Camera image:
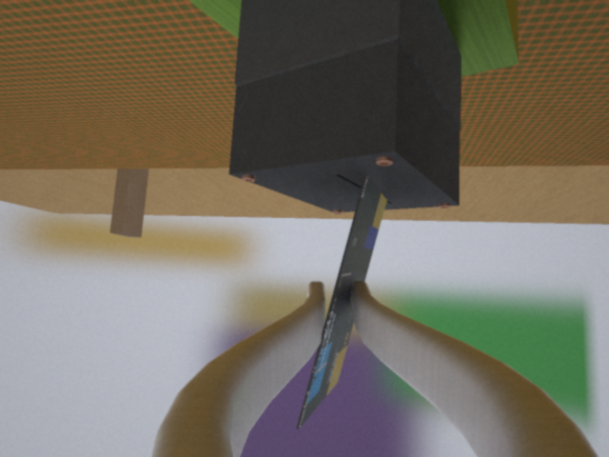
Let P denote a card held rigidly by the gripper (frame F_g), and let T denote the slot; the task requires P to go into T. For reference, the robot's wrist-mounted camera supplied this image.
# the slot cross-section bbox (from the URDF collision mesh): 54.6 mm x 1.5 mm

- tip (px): [377, 189]
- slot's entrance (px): [367, 191]
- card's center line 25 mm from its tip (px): [360, 251]
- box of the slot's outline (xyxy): [336, 174, 392, 203]
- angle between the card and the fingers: 82°
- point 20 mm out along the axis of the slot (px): [366, 238]
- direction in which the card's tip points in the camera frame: [0.26, -0.97, -0.01]
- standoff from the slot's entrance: 2.1 mm
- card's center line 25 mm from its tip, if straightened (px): [375, 253]
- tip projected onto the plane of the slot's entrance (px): [377, 184]

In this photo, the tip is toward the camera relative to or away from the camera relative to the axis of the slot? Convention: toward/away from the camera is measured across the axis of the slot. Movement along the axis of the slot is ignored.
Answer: toward

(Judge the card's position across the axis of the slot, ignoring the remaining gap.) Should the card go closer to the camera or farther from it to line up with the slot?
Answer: Farther

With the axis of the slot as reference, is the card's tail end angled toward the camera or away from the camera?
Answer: away

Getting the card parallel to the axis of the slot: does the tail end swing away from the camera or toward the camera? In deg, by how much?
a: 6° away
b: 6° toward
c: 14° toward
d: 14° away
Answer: b

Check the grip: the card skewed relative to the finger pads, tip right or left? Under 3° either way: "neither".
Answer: right

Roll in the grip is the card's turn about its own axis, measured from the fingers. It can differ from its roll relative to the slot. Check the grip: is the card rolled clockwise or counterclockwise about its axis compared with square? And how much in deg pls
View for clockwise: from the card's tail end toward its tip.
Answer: counterclockwise, 17°

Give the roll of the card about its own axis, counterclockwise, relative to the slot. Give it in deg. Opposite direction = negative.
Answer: -15

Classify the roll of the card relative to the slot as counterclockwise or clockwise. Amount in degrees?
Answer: clockwise, 15°

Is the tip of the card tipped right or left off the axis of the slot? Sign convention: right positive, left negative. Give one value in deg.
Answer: 13

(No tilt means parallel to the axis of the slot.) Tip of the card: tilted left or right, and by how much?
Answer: Right by 13°

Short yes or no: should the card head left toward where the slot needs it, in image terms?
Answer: Yes
